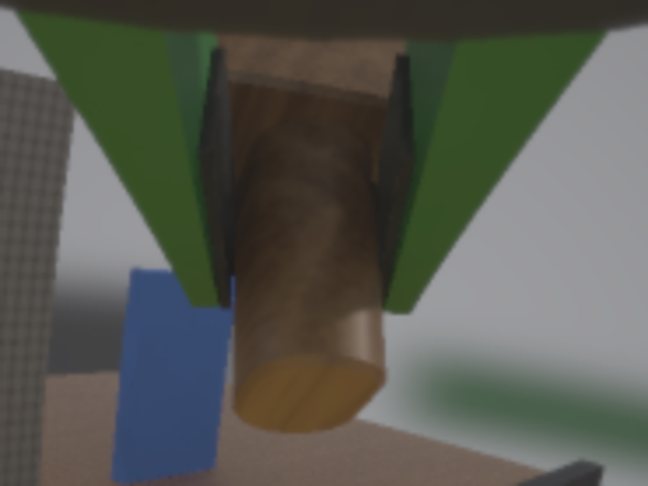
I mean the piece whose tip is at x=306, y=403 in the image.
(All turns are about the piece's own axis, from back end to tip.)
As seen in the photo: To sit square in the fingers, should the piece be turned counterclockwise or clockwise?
Counterclockwise
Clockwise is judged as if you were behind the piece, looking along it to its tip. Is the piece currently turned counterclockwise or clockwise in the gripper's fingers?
Counterclockwise
